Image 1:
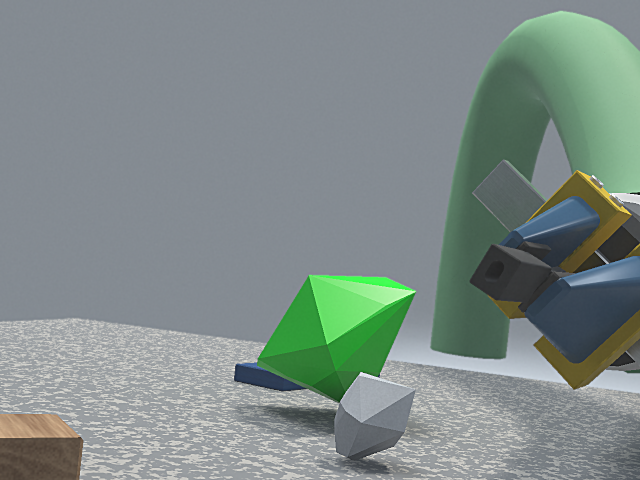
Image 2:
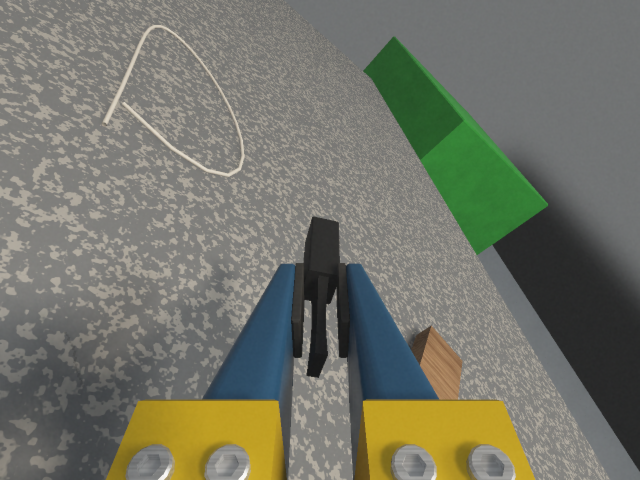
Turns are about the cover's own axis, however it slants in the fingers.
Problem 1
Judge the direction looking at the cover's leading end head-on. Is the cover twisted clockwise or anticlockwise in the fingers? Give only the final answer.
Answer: Anticlockwise
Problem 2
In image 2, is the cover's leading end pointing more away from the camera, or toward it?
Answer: Away
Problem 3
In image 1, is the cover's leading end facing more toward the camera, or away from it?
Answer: Toward
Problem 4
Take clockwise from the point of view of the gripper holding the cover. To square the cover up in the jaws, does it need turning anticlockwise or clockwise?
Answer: Anticlockwise
